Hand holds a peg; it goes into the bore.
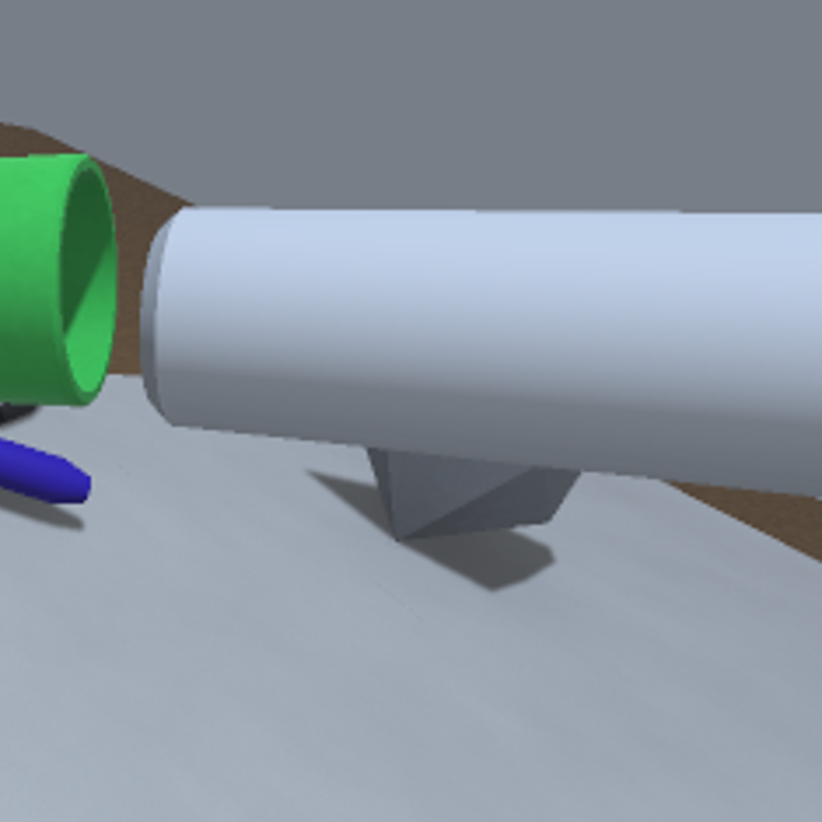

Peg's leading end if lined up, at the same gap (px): (149, 280)
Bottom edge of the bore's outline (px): (89, 392)
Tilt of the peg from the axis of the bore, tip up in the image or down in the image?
Up
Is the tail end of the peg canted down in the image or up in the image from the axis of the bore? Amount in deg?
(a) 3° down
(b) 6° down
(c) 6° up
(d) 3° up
a
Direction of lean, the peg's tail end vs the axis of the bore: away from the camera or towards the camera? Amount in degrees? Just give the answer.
Towards, 2°
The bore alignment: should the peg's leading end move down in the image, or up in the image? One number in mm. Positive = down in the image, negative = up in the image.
-3
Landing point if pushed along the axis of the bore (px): (104, 315)
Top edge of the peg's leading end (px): (166, 226)
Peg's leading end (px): (161, 316)
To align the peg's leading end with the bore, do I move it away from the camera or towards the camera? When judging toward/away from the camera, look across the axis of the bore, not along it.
Towards
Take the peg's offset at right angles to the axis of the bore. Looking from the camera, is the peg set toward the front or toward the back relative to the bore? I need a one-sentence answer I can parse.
It is set toward the back.
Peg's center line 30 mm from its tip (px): (619, 343)
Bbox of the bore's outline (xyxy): [60, 168, 115, 392]
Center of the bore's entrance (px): (90, 280)
